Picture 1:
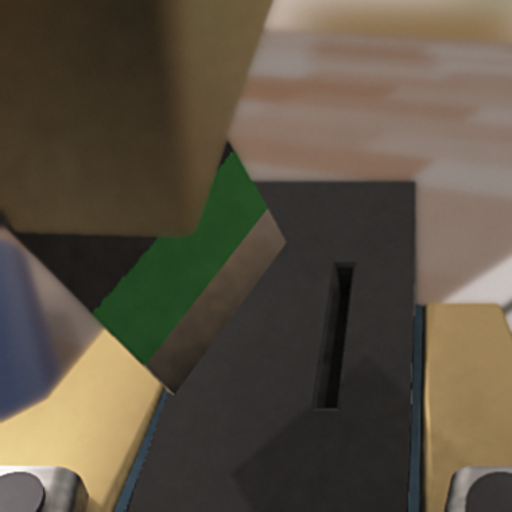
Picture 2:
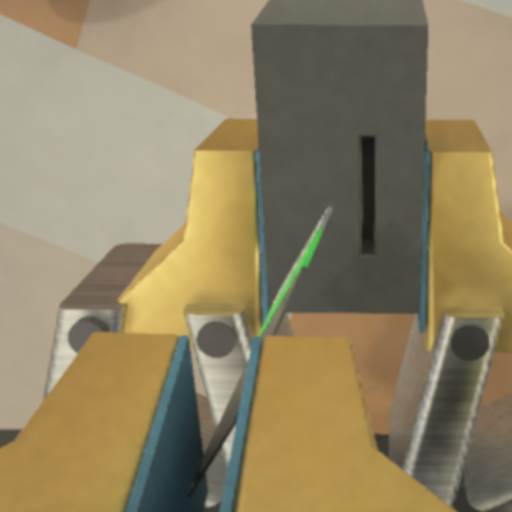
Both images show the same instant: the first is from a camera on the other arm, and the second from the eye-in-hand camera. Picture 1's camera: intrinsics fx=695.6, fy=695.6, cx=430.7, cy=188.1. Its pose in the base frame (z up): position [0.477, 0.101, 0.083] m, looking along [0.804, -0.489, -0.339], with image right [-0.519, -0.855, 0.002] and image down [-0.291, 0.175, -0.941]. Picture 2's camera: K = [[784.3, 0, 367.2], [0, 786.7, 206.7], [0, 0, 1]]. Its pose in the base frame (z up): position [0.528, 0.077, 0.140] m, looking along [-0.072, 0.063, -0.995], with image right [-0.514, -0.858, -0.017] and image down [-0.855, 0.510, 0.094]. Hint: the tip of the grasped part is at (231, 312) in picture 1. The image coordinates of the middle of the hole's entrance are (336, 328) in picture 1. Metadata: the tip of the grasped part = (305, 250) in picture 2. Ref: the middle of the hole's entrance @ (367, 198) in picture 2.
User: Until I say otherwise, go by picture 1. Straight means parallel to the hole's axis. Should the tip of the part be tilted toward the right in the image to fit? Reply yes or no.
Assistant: no
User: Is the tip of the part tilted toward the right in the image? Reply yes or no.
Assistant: yes
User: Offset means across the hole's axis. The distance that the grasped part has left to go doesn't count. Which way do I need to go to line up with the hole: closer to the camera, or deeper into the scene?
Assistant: Deeper into the scene.
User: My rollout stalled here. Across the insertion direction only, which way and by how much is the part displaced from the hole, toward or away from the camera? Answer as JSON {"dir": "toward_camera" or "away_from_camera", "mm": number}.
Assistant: {"dir": "toward_camera", "mm": 1.3}
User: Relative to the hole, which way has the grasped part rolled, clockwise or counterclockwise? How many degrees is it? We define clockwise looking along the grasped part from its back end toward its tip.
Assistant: clockwise, 27 degrees
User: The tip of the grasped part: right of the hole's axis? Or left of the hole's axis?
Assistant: left
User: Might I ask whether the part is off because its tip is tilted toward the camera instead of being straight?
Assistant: No
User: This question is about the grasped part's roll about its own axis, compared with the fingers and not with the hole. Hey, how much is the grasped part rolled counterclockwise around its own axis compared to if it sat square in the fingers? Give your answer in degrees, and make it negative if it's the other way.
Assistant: -25
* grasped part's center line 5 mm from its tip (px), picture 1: (202, 271)
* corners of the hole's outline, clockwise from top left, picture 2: (360, 137), (375, 137), (374, 255), (361, 255)
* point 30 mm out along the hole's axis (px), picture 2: (360, 360)
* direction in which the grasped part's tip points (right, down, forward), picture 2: [0.20, -0.54, 0.82]
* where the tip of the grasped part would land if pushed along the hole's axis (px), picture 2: (310, 225)
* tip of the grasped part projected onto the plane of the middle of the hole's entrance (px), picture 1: (246, 363)
